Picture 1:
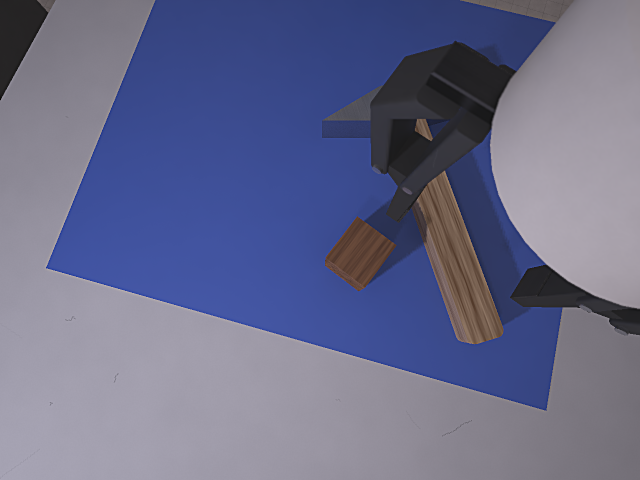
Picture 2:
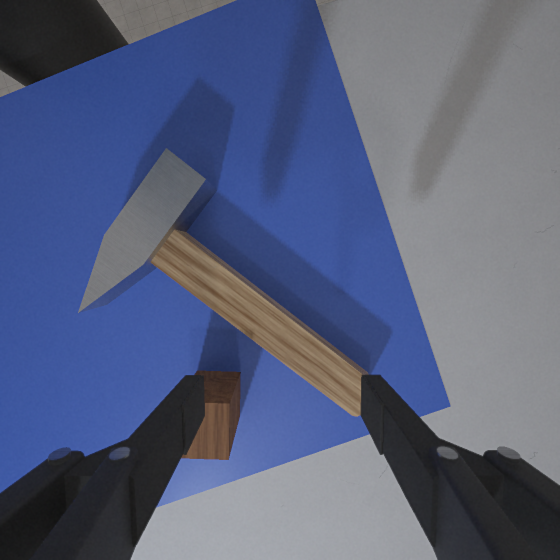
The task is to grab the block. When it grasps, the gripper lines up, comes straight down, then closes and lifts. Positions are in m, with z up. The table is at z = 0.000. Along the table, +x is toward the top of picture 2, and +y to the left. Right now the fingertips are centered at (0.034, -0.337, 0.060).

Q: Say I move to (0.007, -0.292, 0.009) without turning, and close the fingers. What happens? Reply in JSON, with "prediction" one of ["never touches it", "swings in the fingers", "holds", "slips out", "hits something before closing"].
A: {"prediction": "holds"}
